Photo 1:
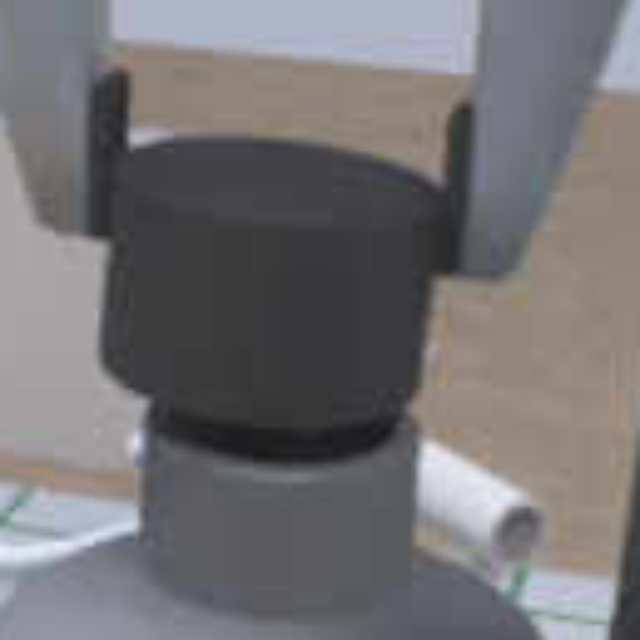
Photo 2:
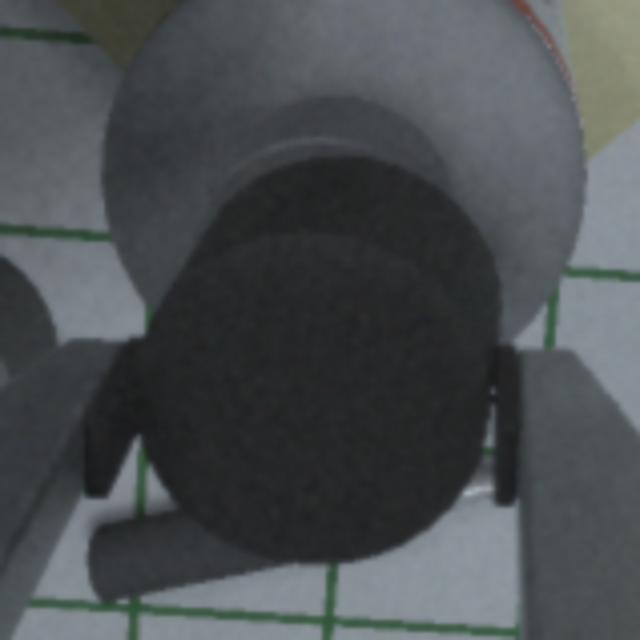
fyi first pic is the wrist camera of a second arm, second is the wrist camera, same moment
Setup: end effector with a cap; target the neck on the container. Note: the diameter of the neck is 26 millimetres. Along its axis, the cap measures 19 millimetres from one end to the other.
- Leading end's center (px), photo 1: (258, 368)
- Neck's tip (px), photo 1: (282, 419)
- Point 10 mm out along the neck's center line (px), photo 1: (287, 318)
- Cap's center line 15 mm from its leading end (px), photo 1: (276, 216)
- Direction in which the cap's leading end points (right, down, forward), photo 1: [-0.10, 0.95, 0.30]
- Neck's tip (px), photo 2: (320, 265)
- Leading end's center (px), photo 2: (345, 304)
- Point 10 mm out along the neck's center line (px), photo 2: (307, 308)
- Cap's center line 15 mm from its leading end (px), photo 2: (318, 381)
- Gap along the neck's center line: 4 mm
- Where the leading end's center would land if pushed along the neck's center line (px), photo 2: (349, 288)
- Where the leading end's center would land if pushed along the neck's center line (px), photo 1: (257, 406)
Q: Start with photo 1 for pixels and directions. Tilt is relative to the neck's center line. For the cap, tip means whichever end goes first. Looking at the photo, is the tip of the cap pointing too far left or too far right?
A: It's pointing too far left.
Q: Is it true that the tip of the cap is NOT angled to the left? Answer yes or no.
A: no
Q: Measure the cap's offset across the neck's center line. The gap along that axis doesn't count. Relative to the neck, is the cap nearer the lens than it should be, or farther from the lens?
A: Farther
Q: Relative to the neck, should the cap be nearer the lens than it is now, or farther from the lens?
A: Nearer
